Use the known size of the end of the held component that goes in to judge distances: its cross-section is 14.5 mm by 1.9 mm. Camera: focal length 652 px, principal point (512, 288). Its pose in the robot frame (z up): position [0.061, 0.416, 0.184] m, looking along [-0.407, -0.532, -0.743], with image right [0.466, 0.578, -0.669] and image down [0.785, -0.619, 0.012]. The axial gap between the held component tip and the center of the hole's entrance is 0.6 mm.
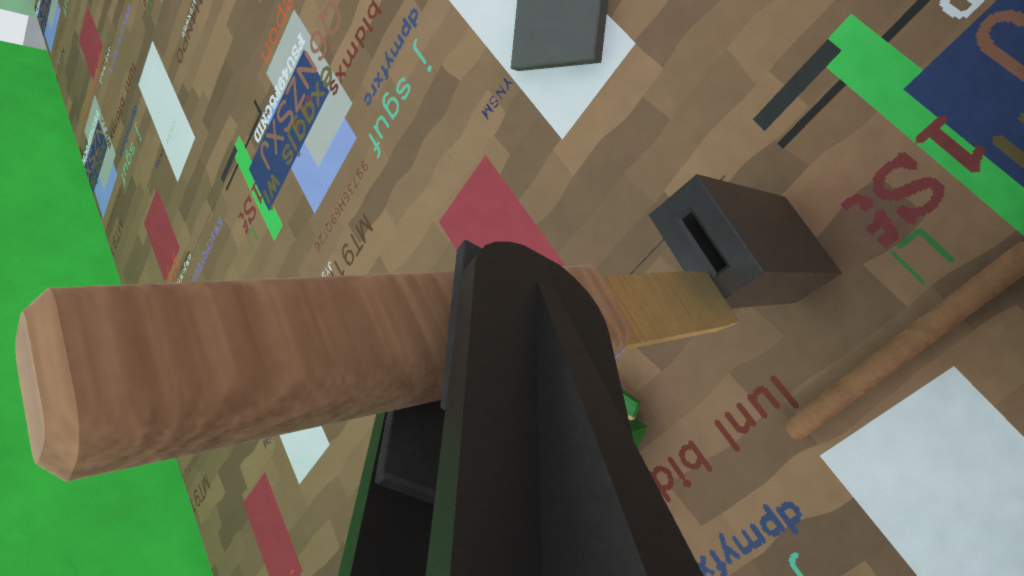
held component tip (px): (721, 298)
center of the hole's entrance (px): (702, 241)
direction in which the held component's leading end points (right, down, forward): [0.71, -0.05, 0.71]
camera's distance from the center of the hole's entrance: 15.8 cm
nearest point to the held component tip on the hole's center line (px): (700, 241)
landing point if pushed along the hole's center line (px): (722, 298)
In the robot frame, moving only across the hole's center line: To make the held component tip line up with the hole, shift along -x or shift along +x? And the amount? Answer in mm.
-x, 13.3 mm
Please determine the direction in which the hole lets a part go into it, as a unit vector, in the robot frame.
[0.00, 0.00, -1.00]
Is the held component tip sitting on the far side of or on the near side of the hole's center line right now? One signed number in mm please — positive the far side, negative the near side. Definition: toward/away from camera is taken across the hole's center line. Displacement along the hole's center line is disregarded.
-5.4
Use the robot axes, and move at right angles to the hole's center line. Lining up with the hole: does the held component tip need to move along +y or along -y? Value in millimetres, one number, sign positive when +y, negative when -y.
+4.2
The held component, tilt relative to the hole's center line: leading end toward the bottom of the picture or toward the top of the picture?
up
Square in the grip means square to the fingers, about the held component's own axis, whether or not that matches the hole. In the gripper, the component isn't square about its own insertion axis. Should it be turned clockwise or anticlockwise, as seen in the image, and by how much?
anticlockwise, 6°
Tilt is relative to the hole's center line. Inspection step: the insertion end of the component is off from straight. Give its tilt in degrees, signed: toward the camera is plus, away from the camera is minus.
3°
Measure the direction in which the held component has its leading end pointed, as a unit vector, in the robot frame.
[0.00, 0.07, -1.00]
